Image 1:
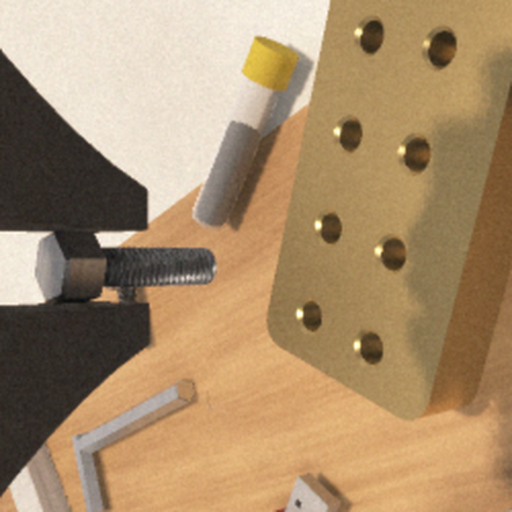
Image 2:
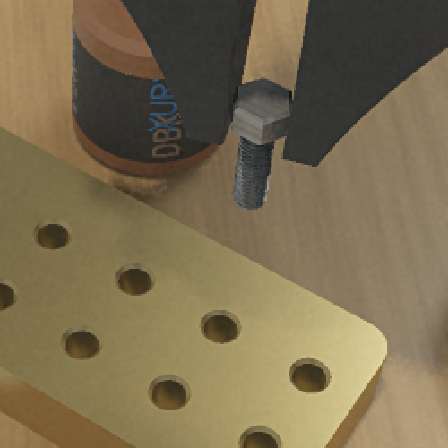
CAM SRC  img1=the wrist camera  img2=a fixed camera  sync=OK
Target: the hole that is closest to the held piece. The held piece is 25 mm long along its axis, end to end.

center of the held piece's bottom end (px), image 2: [248, 198]
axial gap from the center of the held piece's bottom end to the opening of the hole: 42.0 mm
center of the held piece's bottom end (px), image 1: [206, 266]
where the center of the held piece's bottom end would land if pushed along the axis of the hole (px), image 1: [383, 264]
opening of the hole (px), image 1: [390, 254]
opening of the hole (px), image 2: [220, 326]
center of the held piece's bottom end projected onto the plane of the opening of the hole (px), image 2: [228, 337]
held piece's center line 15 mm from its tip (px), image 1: [118, 267]
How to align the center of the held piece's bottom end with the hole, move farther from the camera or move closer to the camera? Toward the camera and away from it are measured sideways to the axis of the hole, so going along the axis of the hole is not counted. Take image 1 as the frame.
closer
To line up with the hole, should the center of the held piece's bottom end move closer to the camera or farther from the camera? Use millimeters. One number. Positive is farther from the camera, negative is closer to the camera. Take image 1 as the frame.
-2.0
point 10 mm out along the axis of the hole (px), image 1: [355, 254]
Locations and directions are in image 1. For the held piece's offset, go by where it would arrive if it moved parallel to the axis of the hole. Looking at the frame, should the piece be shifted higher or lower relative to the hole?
Higher
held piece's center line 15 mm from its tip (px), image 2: [257, 140]
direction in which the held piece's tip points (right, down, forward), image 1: [0.66, -0.02, 0.75]
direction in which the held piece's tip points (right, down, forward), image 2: [-0.05, 0.63, 0.78]
